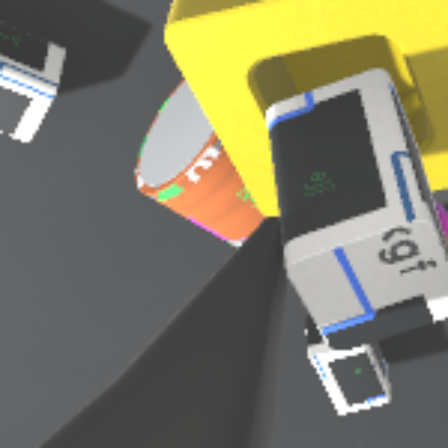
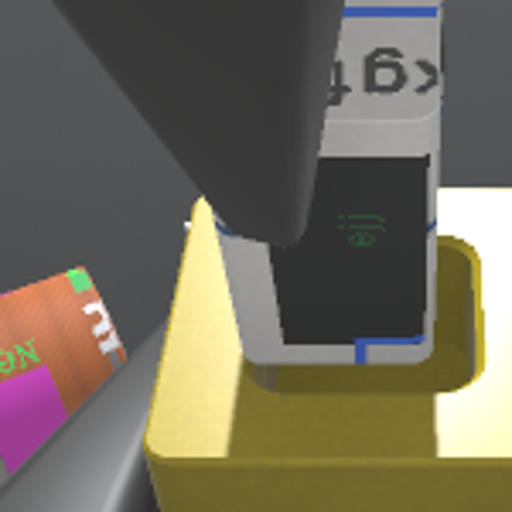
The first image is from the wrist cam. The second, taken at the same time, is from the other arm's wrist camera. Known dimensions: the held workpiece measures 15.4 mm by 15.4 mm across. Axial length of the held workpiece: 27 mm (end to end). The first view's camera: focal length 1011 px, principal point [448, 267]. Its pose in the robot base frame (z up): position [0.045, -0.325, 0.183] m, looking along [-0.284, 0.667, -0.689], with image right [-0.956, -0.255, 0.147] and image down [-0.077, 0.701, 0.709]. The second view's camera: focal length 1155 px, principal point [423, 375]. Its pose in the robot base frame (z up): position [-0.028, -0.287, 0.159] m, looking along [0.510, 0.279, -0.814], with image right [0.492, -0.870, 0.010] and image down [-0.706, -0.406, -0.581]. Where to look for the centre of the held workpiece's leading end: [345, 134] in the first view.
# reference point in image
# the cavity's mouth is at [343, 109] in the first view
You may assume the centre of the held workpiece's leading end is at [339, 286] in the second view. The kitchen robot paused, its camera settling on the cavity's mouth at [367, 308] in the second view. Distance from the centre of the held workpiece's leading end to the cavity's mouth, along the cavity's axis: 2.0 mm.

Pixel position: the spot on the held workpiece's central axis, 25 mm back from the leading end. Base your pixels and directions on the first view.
[376, 276]
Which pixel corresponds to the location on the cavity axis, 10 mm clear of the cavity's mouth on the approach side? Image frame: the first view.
[339, 164]
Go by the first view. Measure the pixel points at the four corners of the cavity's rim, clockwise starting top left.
[244, 66], [393, 33], [434, 148], [299, 175]
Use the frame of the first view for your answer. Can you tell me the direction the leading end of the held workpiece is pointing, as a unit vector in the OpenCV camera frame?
[-0.20, -0.69, 0.69]
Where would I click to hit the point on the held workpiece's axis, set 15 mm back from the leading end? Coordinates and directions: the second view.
[329, 162]
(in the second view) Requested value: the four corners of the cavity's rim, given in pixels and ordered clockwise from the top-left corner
[269, 238], [471, 238], [478, 387], [248, 387]
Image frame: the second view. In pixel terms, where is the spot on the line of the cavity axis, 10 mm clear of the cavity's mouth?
[362, 214]
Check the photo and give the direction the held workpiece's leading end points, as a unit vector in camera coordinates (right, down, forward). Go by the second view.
[-0.01, 0.54, 0.84]
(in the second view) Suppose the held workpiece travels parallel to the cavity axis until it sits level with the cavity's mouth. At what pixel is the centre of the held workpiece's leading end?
[341, 305]
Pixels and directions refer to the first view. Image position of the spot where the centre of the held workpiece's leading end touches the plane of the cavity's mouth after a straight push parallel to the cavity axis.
[346, 123]
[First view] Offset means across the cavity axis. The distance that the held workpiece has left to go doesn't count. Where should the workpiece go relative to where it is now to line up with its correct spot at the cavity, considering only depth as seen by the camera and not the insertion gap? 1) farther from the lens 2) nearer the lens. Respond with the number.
2
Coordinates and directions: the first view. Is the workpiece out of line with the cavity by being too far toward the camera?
No
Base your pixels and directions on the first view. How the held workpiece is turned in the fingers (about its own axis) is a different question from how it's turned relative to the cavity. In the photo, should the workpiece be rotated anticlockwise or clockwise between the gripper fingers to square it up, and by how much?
It should be rotated 17.2° clockwise between the fingers.
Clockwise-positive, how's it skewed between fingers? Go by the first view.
-17.2°
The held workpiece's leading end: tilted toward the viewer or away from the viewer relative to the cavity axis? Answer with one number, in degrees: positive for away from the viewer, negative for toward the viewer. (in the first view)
4.8
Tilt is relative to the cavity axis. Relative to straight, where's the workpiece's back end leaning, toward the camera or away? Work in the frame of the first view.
It's leaning toward the camera.
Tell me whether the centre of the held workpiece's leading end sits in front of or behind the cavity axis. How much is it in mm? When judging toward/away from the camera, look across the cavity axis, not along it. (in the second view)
behind, 1 mm
